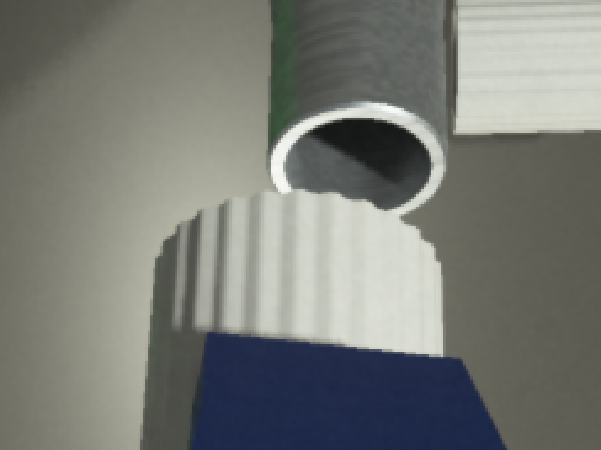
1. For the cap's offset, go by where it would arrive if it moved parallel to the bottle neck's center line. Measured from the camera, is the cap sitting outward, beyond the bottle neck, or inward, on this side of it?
Inward
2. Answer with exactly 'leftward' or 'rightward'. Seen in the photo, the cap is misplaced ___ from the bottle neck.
leftward
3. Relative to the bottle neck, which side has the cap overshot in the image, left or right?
Left
